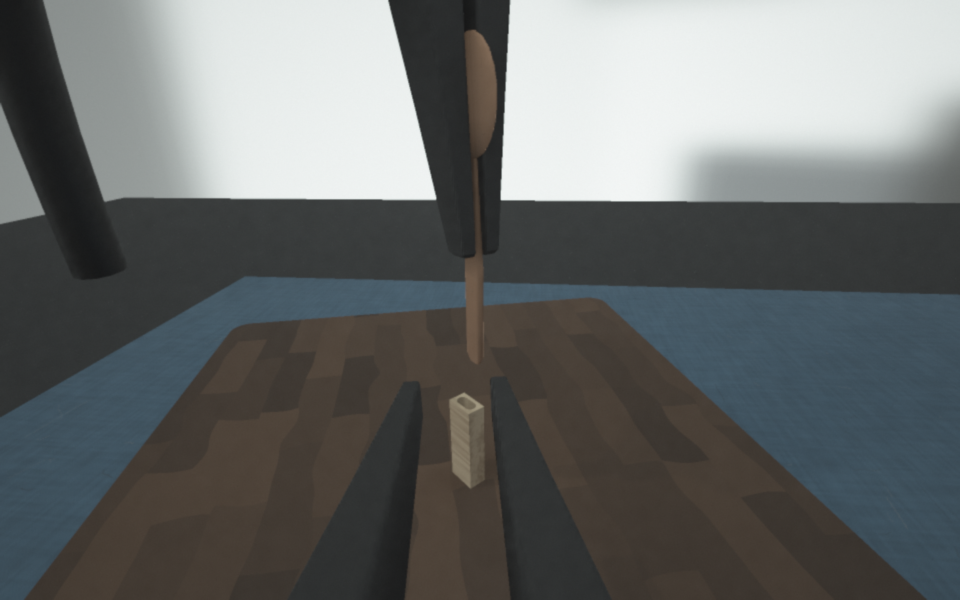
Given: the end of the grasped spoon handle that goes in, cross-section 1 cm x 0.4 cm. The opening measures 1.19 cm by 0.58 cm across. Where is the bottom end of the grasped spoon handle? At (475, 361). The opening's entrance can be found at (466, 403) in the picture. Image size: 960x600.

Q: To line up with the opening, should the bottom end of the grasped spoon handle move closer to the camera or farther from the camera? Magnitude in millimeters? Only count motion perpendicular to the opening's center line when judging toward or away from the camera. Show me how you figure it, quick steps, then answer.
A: Bottom at (475, 361), opening at (466, 403)
Gap along the axis ≈ 27.2 mm
Pushed straight in, it lands at (476, 410)
Its miss has a component of 7.7 px closer to the camera
Scale that way ≈ 1.23 px/mm
Offset = 7.7 / 1.23 = 6.3 mm
=> Farther, 6.3 mm
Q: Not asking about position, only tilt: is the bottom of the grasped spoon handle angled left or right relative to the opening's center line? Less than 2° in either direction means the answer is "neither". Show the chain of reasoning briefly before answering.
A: Bottom at (475, 361)
50 mm back along its center line: (473, 257)
If it were straight, that would be at (473, 256)
The difference has a component of 0.4 px right
At about 2.41 px/mm, that's 0.4 / 2.41 = 0.2 mm
Its rear end leans asin(0.2 / 50) = 0° that way
=> neither
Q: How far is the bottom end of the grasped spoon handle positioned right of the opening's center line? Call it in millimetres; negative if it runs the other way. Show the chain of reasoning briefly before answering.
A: Bottom at (475, 361), opening at (466, 403)
Gap along the axis ≈ 27.2 mm
Pushed straight in, it lands at (476, 410)
Its miss has a component of 9.9 px right
Scale that way ≈ 2.05 px/mm
Offset = 9.9 / 2.05 = 4.8 mm
=> 4.8
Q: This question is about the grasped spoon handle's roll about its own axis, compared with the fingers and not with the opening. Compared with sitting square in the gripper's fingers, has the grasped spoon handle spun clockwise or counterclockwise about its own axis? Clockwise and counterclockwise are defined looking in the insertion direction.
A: Counterclockwise
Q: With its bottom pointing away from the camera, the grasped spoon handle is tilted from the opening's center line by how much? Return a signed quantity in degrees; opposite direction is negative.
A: 2
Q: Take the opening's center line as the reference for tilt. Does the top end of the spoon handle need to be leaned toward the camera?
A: No
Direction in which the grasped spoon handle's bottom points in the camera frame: [0.01, 0.91, 0.42]
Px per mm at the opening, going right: 2.0
